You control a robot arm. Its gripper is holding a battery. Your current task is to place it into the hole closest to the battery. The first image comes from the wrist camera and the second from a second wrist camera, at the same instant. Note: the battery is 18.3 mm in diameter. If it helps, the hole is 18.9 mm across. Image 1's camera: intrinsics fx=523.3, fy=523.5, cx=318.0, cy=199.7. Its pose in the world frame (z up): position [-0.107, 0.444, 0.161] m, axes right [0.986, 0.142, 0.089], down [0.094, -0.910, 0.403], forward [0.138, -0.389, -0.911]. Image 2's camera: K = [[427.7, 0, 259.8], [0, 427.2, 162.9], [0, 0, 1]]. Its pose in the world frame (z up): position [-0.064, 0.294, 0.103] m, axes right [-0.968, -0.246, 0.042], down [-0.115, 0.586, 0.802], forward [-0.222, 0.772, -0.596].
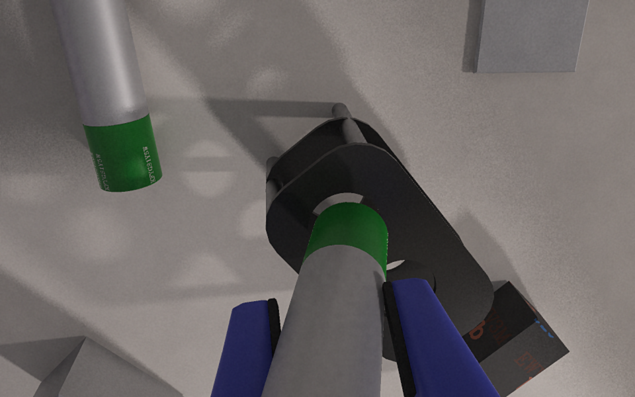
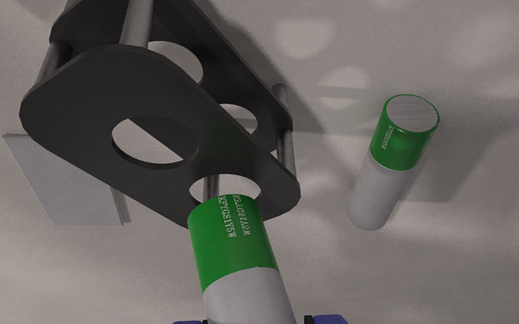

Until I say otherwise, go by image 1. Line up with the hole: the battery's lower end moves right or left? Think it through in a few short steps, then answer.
Tip at x=350, y=234, hole at x=345, y=227
Gap along the axis ≈ 5.5 mm
Pushed straight in, it lands at x=347, y=224
Its miss has a component of 2.6 px right
Scale that way ≈ 3.95 px/mm
Offset = 2.6 / 3.95 = 0.7 mm
Final answer: Left
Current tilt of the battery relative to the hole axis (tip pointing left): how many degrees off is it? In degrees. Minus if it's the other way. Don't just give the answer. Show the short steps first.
Tip at x=350, y=234
30 mm back along its center line: x=336, y=312
If it were straight, that would be at x=372, y=307
The difference has a component of 36.5 px left
At about 5.2 px/mm, that's 36.5 / 5.2 = 7.0 mm
Its tail end leans asin(7.0 / 30) = 13° that way, so its tip points right
Final answer: -13
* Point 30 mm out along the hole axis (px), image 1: x=365, y=294
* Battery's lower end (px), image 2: x=222, y=214
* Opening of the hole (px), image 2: x=225, y=194
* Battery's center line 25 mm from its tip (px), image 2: x=248, y=308
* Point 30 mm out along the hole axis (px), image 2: x=224, y=310
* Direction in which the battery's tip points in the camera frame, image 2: [-0.27, -0.76, 0.59]
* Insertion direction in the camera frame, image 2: [-0.04, -0.80, 0.60]
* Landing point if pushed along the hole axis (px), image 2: x=223, y=196
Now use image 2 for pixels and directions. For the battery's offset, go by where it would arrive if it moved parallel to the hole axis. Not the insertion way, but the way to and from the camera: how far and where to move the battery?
0.6 mm closer to the camera
